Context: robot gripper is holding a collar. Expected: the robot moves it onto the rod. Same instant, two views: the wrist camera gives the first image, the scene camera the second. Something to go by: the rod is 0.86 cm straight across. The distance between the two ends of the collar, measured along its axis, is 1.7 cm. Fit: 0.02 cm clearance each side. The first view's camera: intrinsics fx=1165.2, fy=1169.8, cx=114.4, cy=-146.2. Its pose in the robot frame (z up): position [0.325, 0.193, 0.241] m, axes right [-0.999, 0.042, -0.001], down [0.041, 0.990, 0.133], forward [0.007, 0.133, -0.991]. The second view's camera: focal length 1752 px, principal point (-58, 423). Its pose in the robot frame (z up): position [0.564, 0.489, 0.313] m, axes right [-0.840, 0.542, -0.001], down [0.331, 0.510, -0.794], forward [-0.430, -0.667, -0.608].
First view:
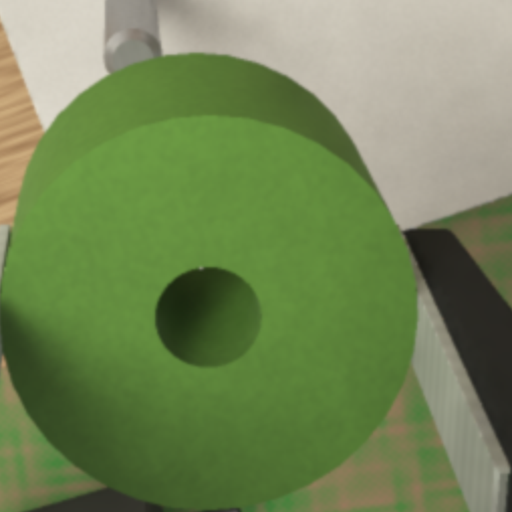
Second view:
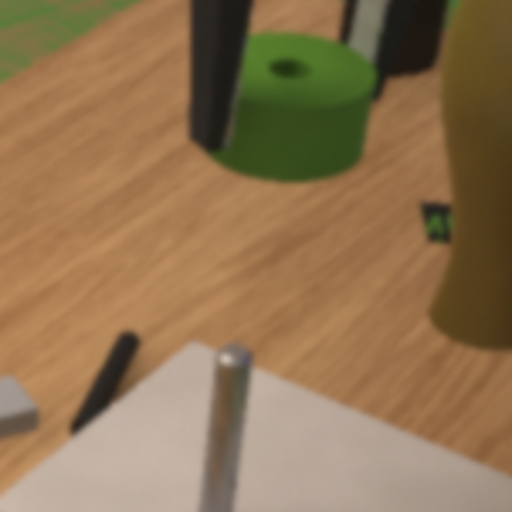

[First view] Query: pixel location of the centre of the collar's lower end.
(195, 225)
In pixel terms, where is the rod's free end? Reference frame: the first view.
(133, 59)
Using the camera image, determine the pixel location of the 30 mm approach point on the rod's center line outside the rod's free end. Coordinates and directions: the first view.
(136, 137)
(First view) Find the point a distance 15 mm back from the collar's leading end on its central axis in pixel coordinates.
(206, 302)
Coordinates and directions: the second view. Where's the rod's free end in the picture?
(235, 350)
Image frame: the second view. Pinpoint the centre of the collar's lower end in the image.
(280, 142)
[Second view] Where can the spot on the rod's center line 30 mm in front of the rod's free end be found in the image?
(249, 240)
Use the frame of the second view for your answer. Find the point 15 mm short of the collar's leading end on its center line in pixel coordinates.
(288, 79)
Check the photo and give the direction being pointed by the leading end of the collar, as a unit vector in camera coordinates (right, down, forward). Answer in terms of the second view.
[0.00, 0.79, 0.61]
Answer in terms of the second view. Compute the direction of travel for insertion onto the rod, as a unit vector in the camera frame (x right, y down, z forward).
[0.00, 0.79, 0.61]
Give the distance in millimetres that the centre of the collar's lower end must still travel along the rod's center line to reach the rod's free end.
53.0 mm
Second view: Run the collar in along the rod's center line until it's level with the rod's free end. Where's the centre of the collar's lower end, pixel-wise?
(254, 343)
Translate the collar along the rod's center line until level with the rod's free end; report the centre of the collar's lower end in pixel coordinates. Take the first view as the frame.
(170, 60)
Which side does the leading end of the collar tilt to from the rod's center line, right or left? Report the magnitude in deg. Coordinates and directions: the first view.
0°
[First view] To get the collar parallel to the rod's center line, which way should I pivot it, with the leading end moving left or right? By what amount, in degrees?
0°
